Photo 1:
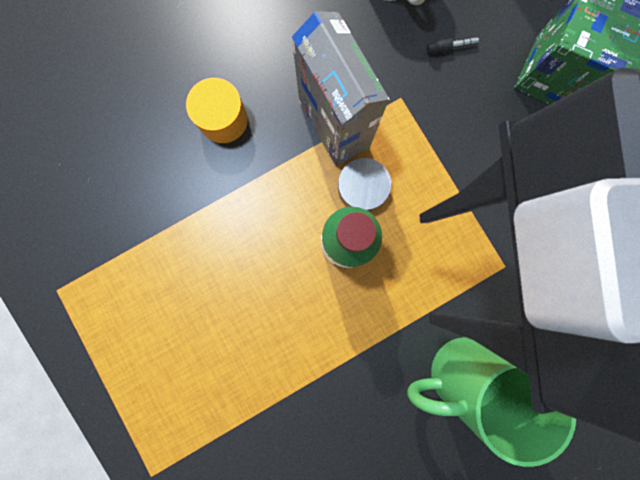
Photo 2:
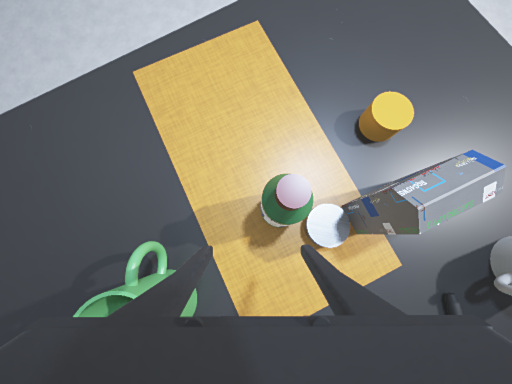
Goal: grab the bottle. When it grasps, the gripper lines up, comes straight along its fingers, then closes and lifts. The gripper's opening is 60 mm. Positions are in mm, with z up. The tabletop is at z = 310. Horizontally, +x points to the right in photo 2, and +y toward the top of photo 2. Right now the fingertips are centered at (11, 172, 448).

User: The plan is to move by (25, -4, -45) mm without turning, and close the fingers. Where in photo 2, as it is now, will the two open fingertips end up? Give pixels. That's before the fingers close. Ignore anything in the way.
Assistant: (251, 251) and (319, 250)

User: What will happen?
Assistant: The fingers miss it, and close on air.

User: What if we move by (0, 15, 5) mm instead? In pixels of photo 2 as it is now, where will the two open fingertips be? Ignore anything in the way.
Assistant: (212, 228) and (301, 227)

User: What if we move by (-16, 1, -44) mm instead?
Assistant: (204, 245) and (272, 245)

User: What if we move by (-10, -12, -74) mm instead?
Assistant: (217, 257) and (276, 257)

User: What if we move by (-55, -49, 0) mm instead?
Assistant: (124, 328) and (217, 328)

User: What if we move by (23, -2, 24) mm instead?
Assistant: (244, 257) and (348, 257)

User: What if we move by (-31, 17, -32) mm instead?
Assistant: (184, 227) and (255, 226)

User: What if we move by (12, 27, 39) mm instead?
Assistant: (222, 204) and (335, 203)
